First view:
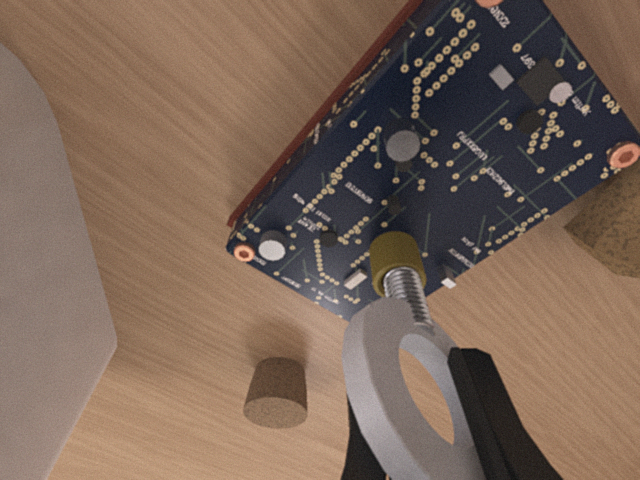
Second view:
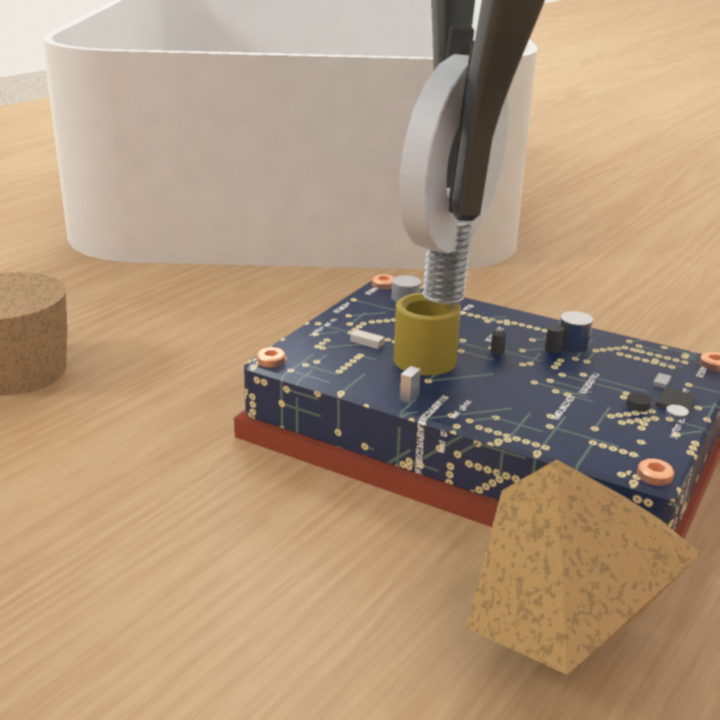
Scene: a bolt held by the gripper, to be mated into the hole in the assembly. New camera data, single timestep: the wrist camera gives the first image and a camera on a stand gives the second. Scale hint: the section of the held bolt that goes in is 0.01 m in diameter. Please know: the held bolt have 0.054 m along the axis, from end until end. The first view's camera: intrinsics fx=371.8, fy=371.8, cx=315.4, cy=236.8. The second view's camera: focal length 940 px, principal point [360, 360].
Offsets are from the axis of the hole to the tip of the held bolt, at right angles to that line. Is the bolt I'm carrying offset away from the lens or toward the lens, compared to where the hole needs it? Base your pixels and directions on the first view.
It's offset toward the lens.
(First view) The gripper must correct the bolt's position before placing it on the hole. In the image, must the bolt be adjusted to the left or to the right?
To the left
